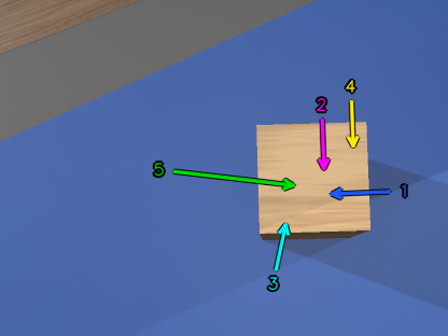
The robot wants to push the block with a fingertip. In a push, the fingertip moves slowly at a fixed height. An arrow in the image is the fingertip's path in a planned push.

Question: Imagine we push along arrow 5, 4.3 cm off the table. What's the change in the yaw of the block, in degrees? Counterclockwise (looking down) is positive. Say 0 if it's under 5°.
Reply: 0
